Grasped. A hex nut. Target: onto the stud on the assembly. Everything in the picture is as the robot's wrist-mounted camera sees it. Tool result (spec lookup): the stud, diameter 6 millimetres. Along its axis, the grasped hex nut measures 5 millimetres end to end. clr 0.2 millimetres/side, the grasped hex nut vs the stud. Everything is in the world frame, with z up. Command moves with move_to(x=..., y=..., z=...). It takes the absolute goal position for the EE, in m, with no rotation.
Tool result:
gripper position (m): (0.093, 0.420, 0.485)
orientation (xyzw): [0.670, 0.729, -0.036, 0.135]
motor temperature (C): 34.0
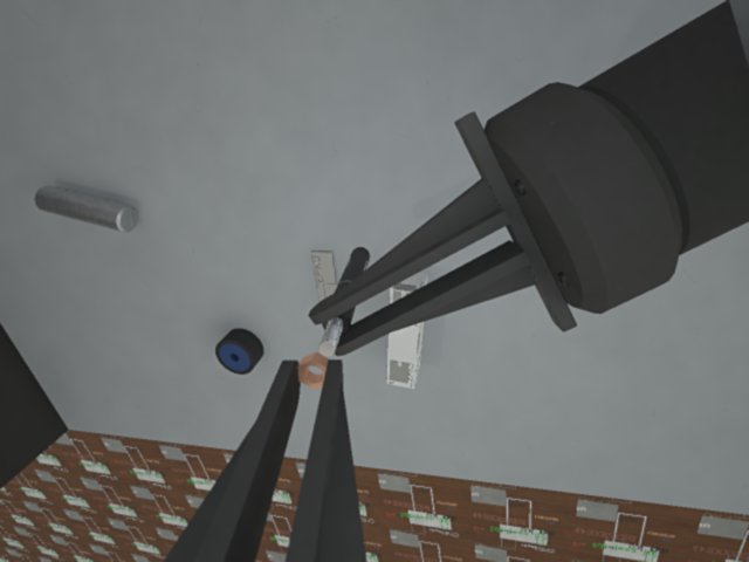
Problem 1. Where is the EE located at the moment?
(0.093, 0.420, 0.485)
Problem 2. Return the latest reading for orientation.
[0.670, 0.729, -0.036, 0.135]
